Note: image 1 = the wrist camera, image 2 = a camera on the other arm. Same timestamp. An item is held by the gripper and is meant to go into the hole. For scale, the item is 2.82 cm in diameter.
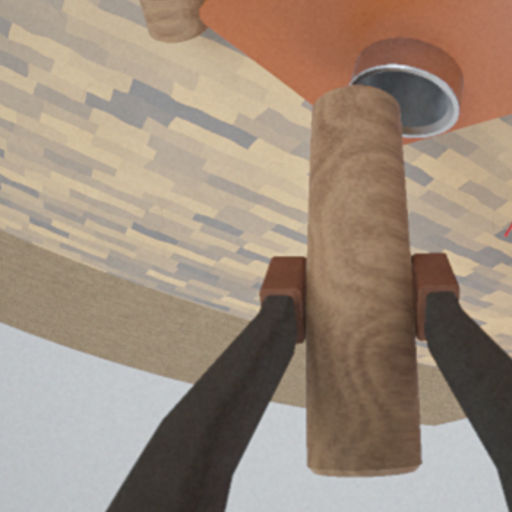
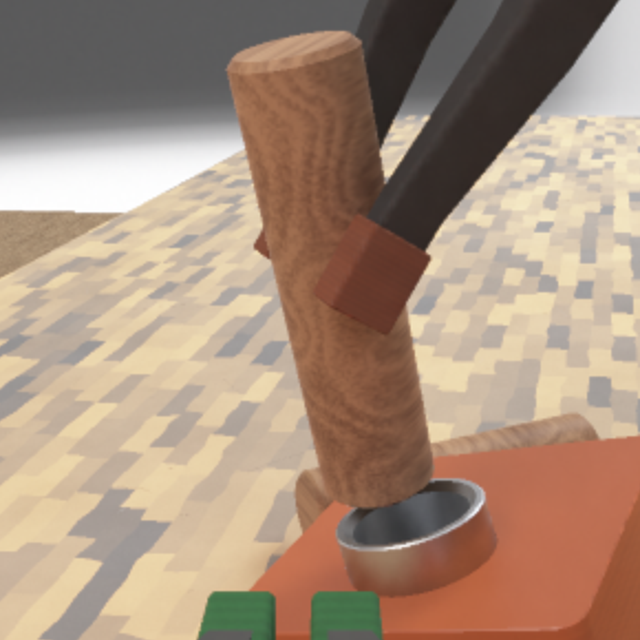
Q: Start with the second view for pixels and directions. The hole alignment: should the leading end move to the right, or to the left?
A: Right
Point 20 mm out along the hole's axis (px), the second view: (385, 434)
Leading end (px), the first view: (355, 109)
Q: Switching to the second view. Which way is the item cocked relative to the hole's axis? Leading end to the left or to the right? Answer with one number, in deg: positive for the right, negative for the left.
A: -5
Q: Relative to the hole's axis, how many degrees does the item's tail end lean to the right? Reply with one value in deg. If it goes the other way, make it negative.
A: 5
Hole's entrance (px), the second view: (408, 511)
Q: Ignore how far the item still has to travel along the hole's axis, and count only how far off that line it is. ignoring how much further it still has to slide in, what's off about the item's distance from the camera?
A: it's too far
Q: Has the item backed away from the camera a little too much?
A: Yes
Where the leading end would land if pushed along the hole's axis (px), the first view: (359, 98)
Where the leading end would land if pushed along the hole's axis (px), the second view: (384, 496)
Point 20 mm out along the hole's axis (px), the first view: (391, 157)
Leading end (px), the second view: (379, 480)
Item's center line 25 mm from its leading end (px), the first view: (357, 177)
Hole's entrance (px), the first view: (402, 105)
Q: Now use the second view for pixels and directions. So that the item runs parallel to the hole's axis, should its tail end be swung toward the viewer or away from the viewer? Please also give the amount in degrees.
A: 13 degrees away
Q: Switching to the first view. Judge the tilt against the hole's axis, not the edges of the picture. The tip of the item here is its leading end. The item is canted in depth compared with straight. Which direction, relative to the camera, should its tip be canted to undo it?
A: Toward the camera
